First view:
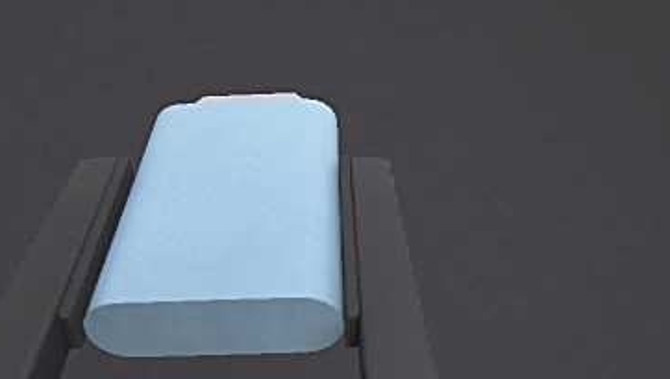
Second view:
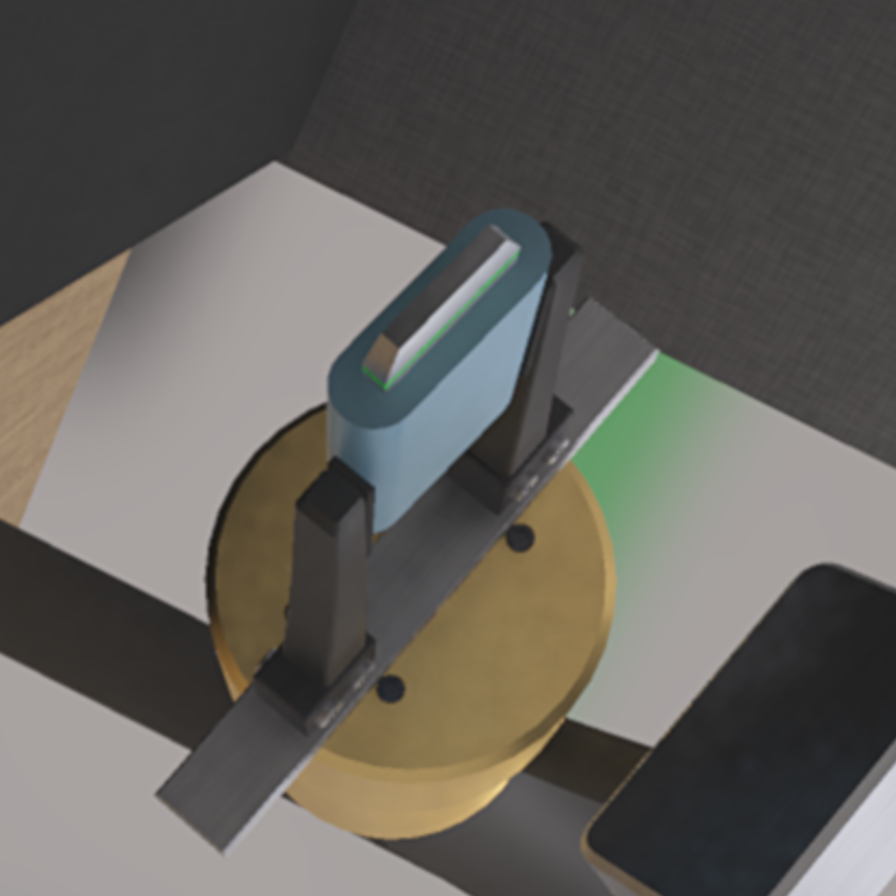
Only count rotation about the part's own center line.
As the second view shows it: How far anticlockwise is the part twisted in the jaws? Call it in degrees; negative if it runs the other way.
-3
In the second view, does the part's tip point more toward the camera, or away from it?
toward
